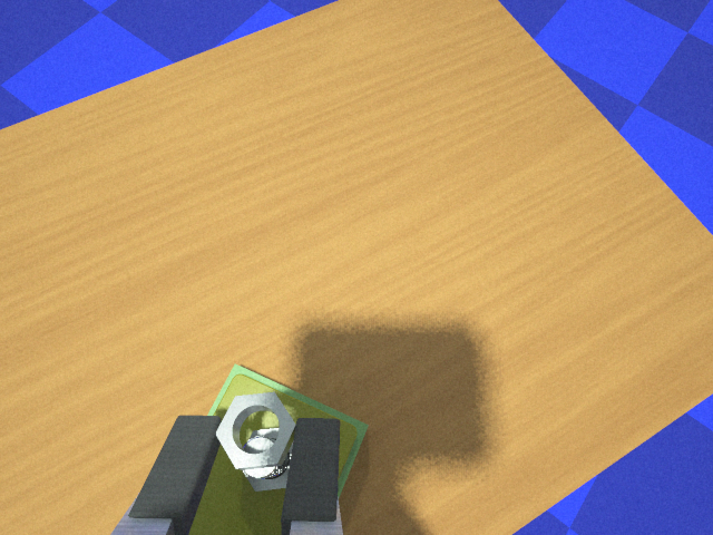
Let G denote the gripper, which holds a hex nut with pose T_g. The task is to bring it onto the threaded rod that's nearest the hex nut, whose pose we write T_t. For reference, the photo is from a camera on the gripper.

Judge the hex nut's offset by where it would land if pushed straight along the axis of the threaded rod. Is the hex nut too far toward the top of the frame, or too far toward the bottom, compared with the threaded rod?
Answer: Too far toward the top
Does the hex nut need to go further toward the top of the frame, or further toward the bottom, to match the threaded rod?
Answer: Further toward the bottom
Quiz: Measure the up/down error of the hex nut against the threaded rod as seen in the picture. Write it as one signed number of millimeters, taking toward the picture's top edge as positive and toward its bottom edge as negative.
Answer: +5.5 mm
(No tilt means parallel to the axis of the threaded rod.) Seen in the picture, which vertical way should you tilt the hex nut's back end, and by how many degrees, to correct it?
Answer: Down, 3°
